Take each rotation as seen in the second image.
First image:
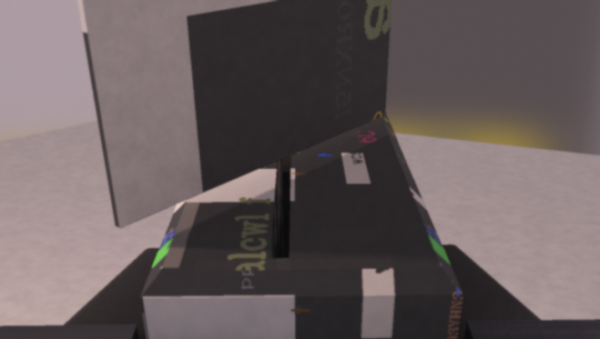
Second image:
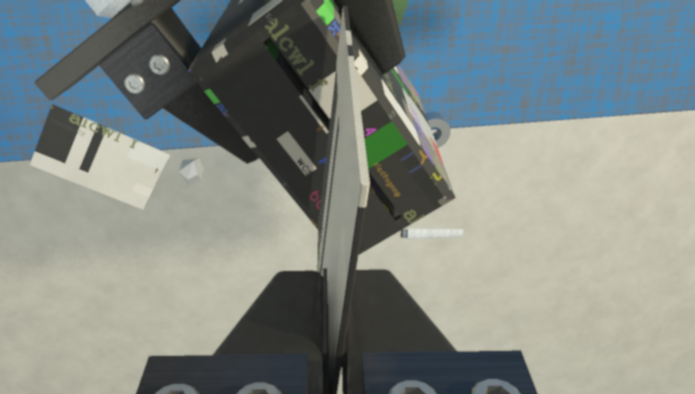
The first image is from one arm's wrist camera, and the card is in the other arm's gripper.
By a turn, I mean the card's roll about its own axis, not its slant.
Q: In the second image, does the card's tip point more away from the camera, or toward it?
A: away

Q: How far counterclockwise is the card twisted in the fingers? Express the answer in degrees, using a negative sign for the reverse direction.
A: -7.1
